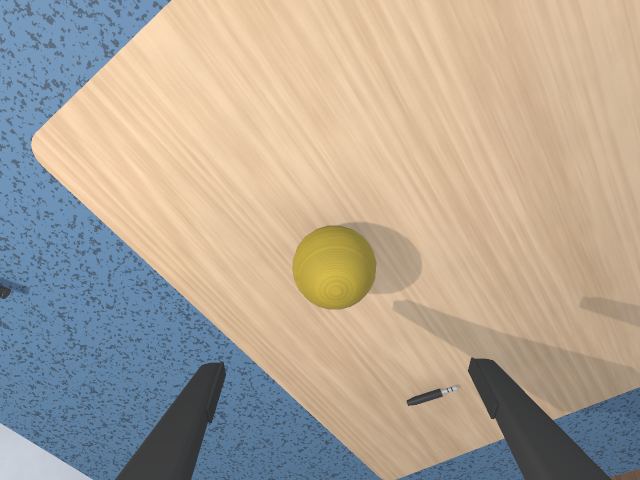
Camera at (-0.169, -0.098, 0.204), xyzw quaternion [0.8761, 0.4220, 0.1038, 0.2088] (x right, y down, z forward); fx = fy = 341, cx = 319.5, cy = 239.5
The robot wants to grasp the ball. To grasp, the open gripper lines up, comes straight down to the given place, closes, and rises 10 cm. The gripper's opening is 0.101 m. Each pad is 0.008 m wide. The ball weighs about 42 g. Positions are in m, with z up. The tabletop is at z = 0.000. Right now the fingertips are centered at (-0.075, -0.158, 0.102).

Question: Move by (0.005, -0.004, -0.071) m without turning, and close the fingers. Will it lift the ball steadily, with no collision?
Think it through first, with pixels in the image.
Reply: Open fingertips: (254, 283) and (420, 280)
Their height above the table: 0.031 m
Way in: clear.
The fingers overlap it by 0.020 m from their tips.
Width at the pads: 0.048 m
Once gripped, the pads press on it about 20° from head-on.
Weight: about 42 g
Center of mass: (334, 267), 0.008 m horizontally from the middle of where it's gripped
The pads can hold that.
Answer: Yes

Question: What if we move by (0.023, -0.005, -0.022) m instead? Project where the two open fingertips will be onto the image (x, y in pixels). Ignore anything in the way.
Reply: (262, 362) and (464, 359)

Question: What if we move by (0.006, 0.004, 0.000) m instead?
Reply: (242, 372) and (484, 368)

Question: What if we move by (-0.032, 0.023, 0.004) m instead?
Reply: (201, 296) and (489, 292)

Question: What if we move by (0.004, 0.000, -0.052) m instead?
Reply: (252, 297) and (435, 294)

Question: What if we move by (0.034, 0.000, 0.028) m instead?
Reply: (272, 478) and (541, 474)

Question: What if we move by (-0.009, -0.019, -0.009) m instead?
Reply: (185, 360) and (413, 356)

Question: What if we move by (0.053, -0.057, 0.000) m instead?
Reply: (220, 475) and (416, 472)
